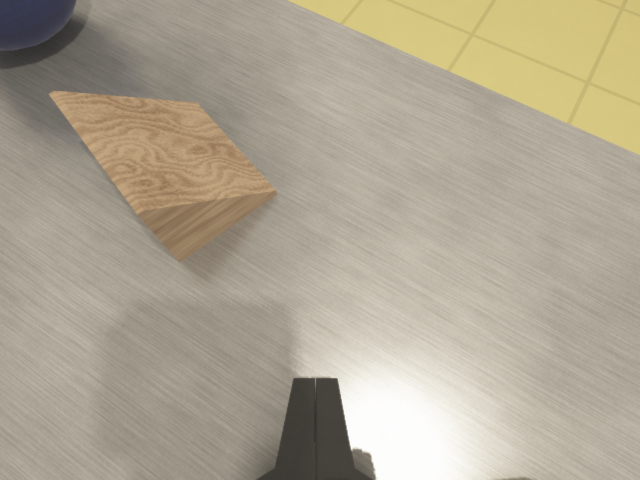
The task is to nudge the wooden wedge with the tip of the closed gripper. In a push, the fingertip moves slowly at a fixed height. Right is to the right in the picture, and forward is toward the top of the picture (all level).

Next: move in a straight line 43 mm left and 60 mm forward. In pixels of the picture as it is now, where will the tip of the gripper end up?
[195, 213]

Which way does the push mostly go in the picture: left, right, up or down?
up

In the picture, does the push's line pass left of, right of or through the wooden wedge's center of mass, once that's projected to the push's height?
Through it

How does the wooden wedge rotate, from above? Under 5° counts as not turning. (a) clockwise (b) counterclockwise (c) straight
c

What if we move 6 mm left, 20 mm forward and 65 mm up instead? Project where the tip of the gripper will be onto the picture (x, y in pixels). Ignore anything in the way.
[279, 249]

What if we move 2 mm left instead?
[309, 394]
